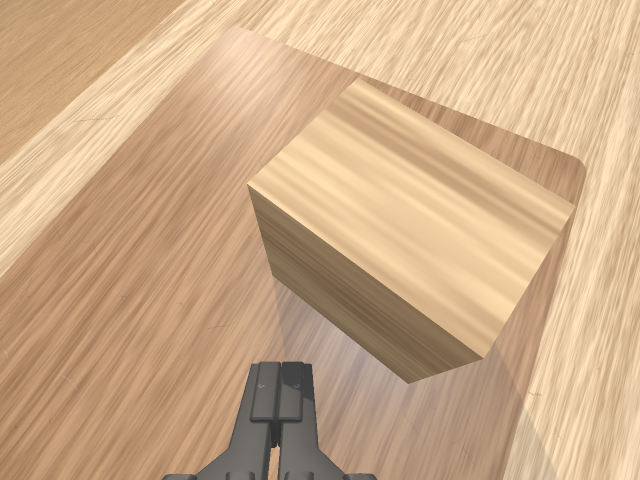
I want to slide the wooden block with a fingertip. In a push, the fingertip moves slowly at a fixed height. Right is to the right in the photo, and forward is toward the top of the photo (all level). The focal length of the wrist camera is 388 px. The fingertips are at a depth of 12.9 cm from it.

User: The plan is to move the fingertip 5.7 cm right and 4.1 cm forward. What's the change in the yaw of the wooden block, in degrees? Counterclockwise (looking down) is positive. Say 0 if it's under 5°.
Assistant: 48

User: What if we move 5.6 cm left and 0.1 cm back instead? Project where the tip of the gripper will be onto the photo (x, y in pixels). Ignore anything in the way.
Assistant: (113, 378)

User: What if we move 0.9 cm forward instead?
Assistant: (283, 346)

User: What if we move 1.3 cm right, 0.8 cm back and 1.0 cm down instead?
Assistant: (319, 400)

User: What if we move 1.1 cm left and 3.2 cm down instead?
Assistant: (260, 382)

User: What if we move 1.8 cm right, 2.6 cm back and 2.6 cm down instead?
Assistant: (333, 458)
